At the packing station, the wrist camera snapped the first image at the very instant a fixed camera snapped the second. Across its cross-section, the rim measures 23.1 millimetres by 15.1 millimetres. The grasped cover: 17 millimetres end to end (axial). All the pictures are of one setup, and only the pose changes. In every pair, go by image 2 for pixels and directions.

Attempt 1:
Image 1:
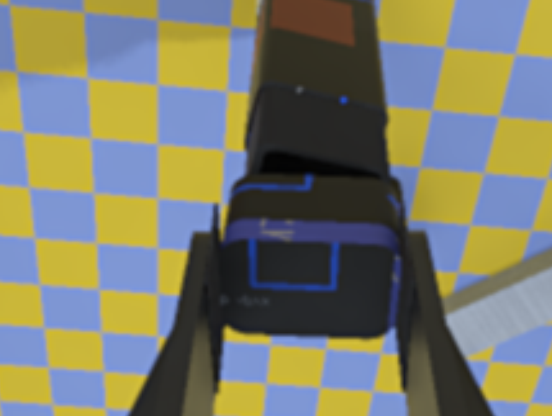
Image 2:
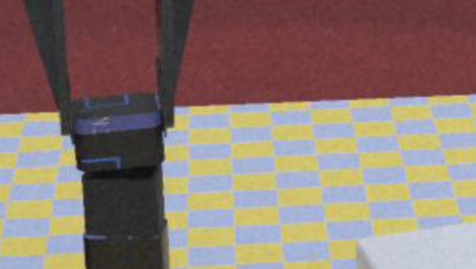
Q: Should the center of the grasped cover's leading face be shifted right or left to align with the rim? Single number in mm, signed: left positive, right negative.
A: -0.4
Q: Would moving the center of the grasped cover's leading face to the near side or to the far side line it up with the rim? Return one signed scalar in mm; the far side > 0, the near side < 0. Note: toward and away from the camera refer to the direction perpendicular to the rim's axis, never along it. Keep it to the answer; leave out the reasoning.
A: 2.4
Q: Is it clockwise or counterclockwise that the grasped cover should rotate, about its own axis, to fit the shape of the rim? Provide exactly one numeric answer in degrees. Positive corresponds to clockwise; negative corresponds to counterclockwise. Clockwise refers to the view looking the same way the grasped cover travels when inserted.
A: 14
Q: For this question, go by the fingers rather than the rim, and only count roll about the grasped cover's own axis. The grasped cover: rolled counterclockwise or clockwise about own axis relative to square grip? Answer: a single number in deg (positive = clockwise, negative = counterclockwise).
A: 1
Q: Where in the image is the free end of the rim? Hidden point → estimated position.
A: (122, 170)

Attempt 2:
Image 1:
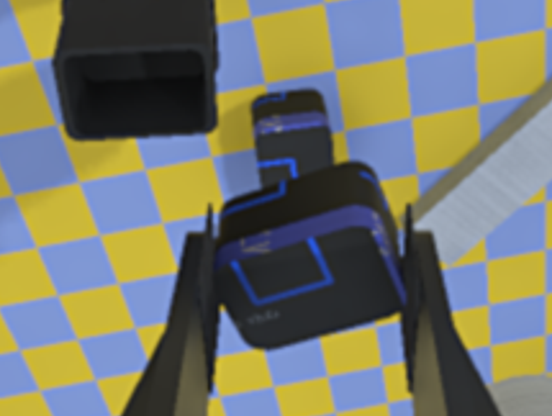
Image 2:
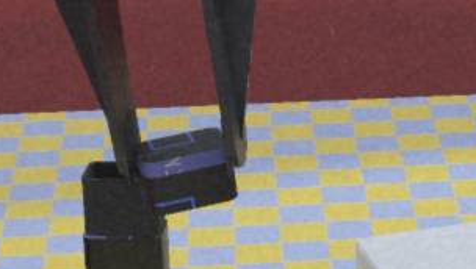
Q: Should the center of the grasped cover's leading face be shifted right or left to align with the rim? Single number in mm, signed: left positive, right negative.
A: 20.0
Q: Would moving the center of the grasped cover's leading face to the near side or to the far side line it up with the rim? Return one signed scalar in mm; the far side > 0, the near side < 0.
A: 28.7
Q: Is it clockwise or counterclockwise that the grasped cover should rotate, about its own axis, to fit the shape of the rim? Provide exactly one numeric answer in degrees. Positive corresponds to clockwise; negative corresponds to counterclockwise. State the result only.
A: 21
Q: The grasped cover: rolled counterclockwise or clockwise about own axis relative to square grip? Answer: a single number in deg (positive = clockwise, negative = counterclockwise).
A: -21
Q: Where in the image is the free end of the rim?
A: (122, 170)

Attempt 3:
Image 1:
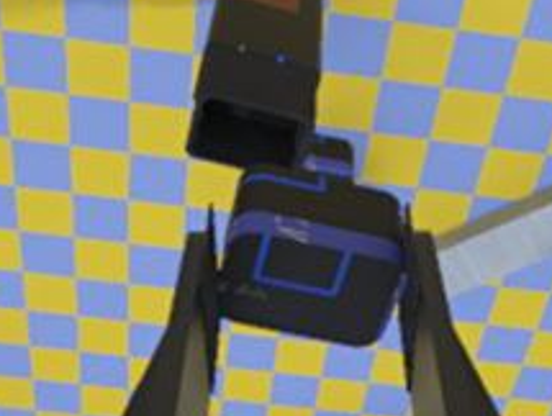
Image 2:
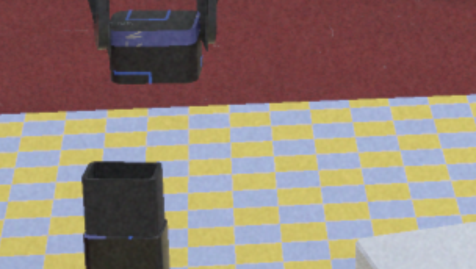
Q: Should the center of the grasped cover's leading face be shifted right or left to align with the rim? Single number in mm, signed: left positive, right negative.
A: 12.4
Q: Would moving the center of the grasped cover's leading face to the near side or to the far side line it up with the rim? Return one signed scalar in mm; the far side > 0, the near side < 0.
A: -4.2
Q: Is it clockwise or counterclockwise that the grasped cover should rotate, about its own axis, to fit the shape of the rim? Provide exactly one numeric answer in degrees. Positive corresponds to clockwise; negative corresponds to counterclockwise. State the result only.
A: 2
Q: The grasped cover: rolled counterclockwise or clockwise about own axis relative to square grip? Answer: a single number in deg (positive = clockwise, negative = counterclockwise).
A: 14
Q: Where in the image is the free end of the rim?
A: (122, 170)

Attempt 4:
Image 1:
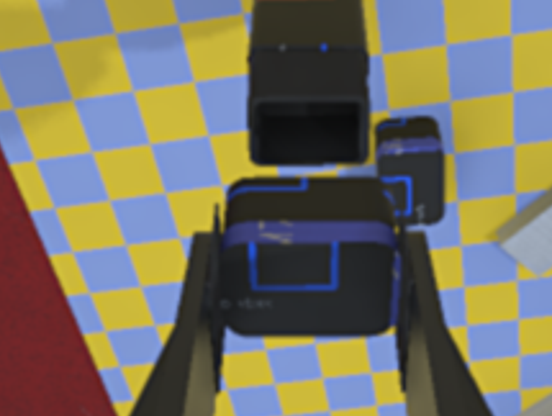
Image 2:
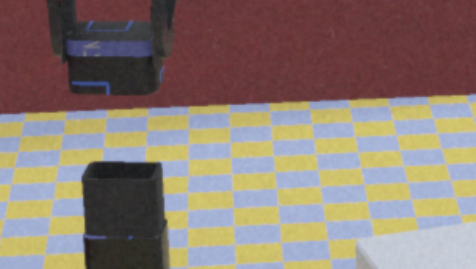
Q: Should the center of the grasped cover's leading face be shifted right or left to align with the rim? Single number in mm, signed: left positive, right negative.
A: 0.0
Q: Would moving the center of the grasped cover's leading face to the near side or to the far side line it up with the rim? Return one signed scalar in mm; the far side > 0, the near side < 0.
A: 0.0
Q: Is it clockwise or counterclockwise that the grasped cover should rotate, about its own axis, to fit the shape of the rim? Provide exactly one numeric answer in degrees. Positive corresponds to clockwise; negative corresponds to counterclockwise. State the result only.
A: 0
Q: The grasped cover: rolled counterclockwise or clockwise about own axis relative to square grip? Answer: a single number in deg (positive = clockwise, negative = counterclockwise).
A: 0
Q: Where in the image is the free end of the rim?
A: (122, 170)

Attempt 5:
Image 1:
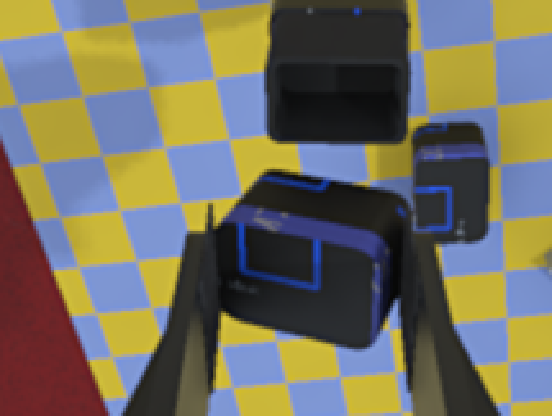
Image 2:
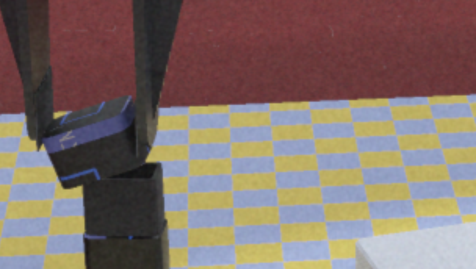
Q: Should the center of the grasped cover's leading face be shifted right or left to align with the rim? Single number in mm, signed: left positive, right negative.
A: -4.1
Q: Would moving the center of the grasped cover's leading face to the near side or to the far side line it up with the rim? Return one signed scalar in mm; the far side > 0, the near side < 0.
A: 18.0
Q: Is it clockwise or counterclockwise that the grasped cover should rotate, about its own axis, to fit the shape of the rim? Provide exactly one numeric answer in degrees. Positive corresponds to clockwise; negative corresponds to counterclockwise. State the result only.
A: 0
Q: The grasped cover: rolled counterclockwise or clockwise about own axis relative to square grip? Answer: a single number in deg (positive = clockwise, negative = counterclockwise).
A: 0
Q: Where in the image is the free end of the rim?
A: (122, 170)
